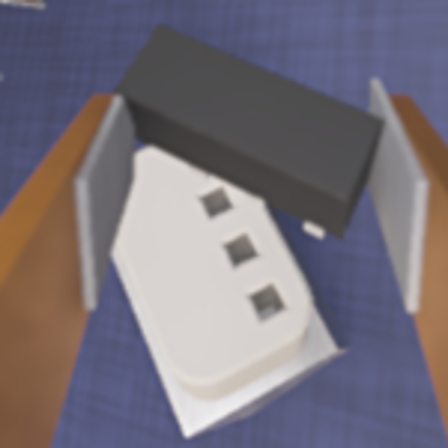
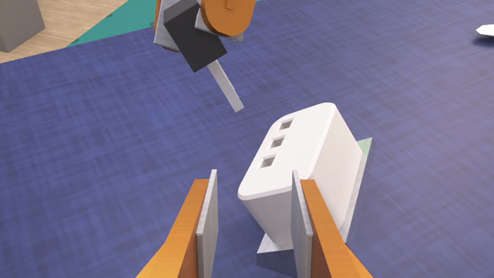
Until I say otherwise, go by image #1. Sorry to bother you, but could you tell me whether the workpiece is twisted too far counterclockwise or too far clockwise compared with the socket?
Counterclockwise

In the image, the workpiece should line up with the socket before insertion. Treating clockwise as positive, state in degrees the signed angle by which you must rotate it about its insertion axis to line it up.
+35.5°

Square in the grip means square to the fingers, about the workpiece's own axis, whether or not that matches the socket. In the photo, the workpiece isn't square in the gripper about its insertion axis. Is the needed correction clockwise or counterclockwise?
Counterclockwise

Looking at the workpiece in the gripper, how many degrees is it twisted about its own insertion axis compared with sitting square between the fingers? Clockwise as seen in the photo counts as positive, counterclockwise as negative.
27.1°

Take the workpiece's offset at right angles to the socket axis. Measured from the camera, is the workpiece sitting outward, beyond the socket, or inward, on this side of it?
Outward

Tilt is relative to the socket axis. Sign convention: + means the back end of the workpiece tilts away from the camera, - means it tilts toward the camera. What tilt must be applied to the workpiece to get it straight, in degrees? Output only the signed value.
+2.4

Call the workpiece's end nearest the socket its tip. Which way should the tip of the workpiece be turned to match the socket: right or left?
Left

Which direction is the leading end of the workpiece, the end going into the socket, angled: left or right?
right

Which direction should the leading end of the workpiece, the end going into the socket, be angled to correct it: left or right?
left

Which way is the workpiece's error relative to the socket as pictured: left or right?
Right
